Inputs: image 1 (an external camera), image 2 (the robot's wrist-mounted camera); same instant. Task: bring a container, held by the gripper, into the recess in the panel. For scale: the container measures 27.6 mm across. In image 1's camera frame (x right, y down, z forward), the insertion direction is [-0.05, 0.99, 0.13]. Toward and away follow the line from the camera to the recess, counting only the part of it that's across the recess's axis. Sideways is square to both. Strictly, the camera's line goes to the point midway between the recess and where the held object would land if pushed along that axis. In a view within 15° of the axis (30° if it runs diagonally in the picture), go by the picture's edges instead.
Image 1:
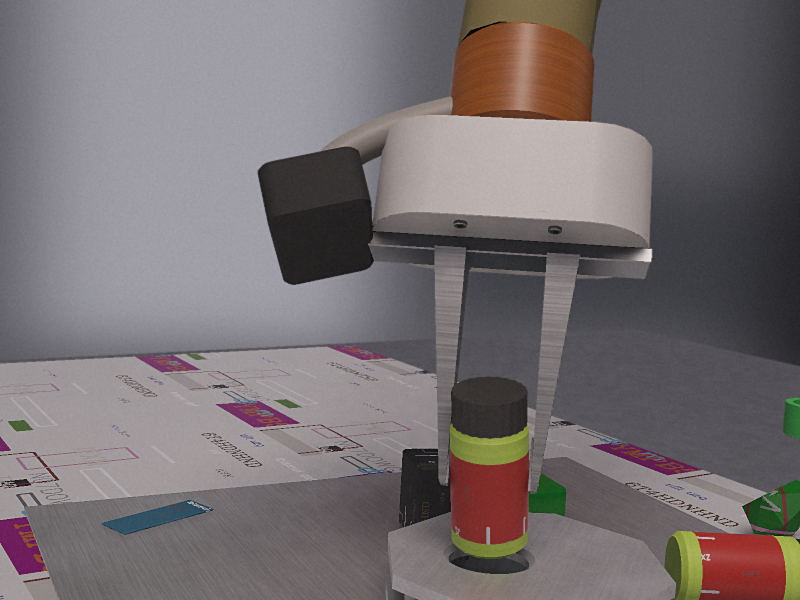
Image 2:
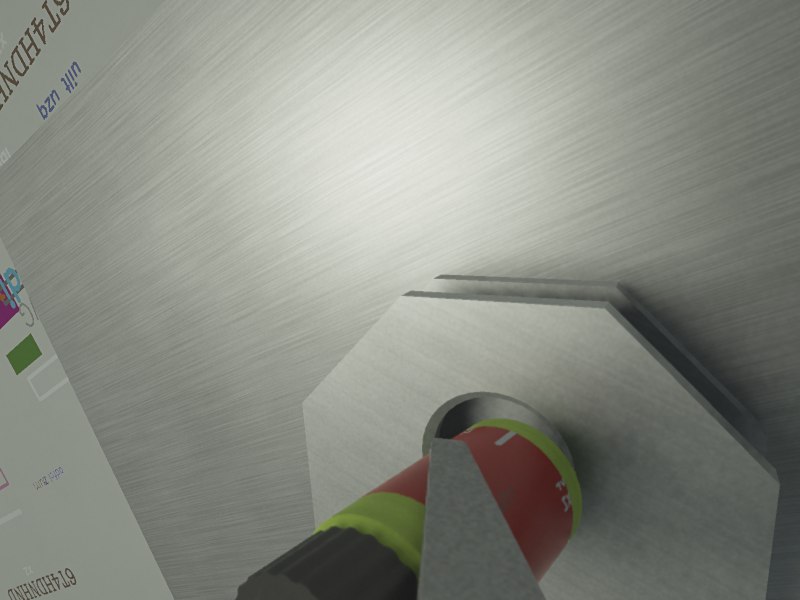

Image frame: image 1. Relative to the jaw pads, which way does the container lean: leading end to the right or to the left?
Right
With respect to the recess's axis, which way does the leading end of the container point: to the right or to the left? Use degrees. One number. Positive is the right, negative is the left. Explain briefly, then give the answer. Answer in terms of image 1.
Leading end at [489, 541]
50 mm back along its center line: [489, 414]
If it were straight, that would be at [498, 406]
The difference has a component of 8.7 px to the left
At about 2.86 px/mm, that's 8.7 / 2.86 = 3.0 mm
Its tail end leans asin(3.0 / 50) = 3° that way, so its leading end points to the right
=> 3
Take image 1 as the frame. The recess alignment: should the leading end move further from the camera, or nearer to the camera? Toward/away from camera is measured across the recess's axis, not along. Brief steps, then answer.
Image 1: leading end at [489, 541], recess at [489, 556]
Image 2: leading end at [516, 482], recess at [494, 465]
Let g be the gap along the axis, d the offset away from image 1's camera, and s the offset to the right in image 1
s ≈ -0.1 mm
In image 1 it looks 5.2 mm out along the axis: 0.93 g + 0.35 d = 5.2
In image 2 it looks 5.3 mm across the axis (right is positive): 0.95 d + 0.31 s = 5.3
Solving: g = 3.5 mm, d = 5.6 mm
=> Nearer
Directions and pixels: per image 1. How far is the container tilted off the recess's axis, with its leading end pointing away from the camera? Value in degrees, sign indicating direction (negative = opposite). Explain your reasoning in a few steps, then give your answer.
If it were straight, the container would be seen about 70° from end-on
It's seen about 59° from end-on
Its tail end leans 70 - 59 = 11° nearer to the camera, so its leading end points further from the camera
=> 11
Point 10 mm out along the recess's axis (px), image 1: [490, 529]
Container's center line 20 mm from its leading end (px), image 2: [466, 528]
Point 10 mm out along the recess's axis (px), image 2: [478, 491]
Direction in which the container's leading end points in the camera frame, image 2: [0.60, -0.15, 0.79]
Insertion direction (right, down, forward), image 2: [0.45, -0.25, 0.86]
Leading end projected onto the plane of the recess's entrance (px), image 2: [520, 474]
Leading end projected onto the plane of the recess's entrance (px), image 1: [489, 550]
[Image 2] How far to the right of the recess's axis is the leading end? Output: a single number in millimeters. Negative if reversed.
5.4
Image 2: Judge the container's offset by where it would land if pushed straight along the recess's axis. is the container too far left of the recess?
no
